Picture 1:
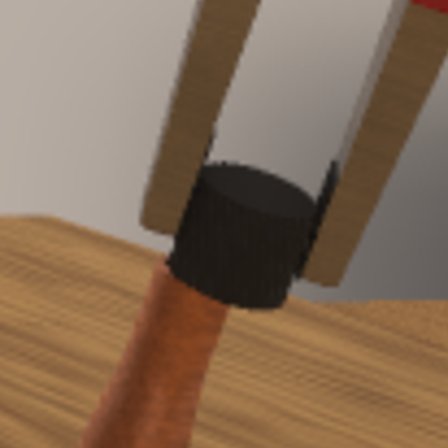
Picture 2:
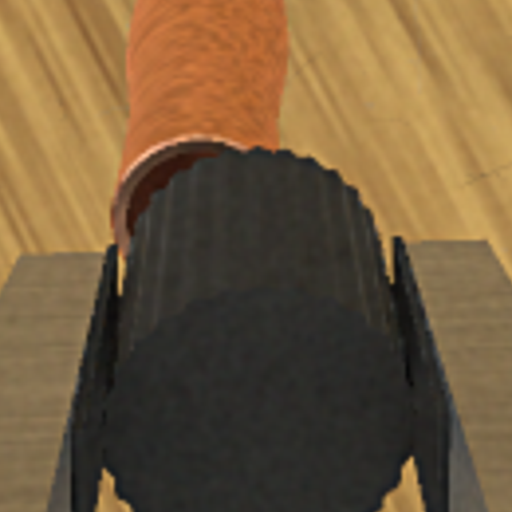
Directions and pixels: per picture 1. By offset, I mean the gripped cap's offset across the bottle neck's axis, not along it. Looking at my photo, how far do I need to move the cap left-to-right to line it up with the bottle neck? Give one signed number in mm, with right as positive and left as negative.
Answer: -5.1 mm
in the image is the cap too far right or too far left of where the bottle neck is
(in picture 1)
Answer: too far right
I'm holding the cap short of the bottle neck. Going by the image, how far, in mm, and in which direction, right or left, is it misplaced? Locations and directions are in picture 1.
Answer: 5.1 mm, right
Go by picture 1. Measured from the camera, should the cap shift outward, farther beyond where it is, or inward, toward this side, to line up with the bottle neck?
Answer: Outward
